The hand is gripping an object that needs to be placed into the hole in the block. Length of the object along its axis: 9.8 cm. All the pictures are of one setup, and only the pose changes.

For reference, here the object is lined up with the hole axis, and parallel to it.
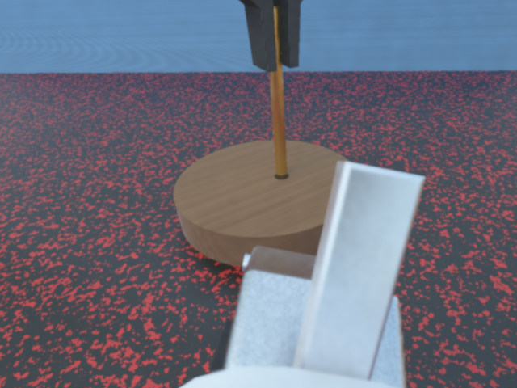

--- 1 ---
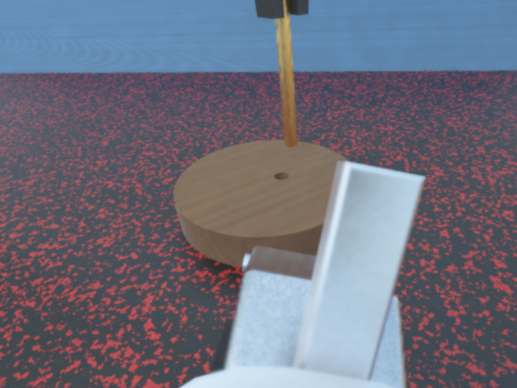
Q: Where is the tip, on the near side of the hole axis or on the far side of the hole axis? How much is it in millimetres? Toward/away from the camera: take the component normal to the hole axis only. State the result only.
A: 11.7 mm to the near side
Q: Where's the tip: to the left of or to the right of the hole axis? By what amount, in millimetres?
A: 7.2 mm right
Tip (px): (291, 144)

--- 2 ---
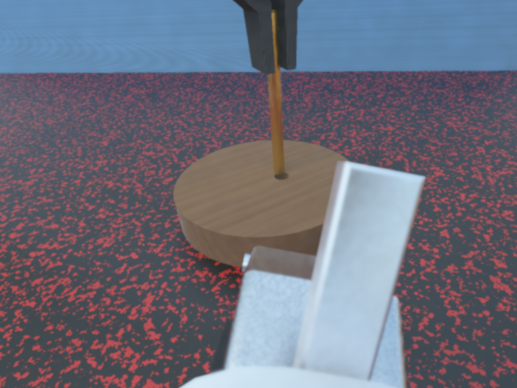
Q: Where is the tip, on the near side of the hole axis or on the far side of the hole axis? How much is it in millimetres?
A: 6.4 mm to the far side
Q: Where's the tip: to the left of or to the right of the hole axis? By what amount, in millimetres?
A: 1.6 mm left
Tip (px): (279, 171)

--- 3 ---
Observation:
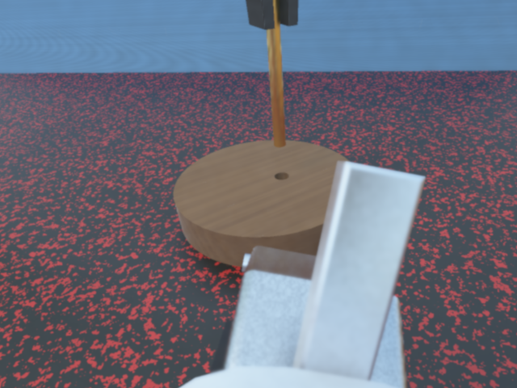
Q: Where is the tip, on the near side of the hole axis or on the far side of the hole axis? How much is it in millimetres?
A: 0.0 mm
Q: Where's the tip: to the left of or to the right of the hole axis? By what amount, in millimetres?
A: 0.1 mm left
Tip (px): (279, 144)

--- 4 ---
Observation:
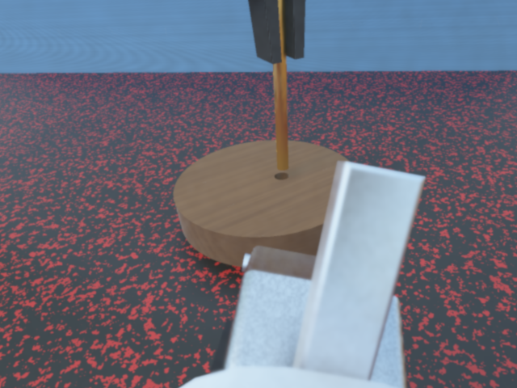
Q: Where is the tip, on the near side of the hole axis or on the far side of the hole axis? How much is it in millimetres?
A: 2.2 mm to the near side
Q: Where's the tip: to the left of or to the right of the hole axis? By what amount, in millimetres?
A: 1.1 mm right
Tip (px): (282, 167)

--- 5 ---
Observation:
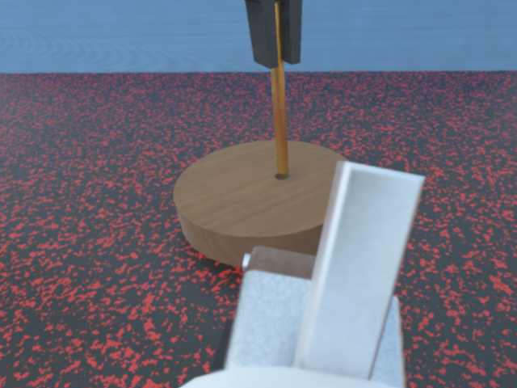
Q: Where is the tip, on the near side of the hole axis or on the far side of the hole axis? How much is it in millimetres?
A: 2.3 mm to the near side
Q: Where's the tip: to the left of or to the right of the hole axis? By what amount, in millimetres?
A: 1.1 mm right
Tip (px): (283, 171)

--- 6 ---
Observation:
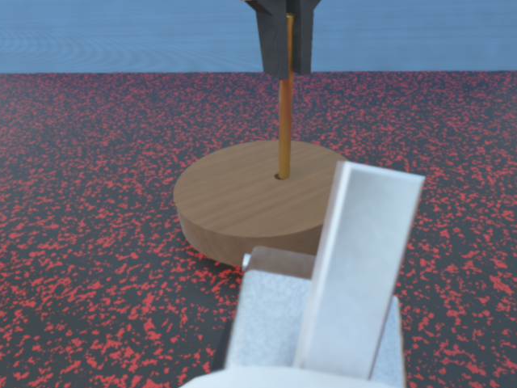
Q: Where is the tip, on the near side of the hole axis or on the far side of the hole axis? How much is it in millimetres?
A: 1.2 mm to the near side
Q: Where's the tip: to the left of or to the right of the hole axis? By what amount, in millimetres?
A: 1.7 mm right
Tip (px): (284, 175)

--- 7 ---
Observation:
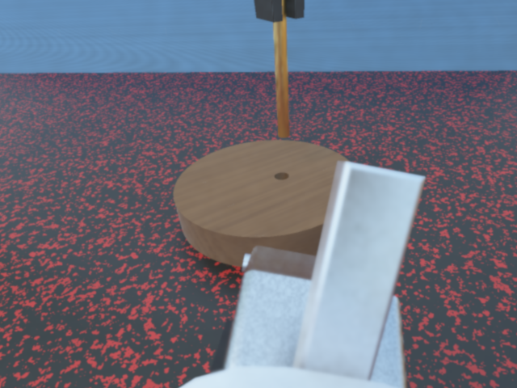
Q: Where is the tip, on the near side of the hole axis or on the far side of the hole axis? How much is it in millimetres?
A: 11.3 mm to the far side
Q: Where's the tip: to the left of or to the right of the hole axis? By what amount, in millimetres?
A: 2.9 mm right
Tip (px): (283, 135)
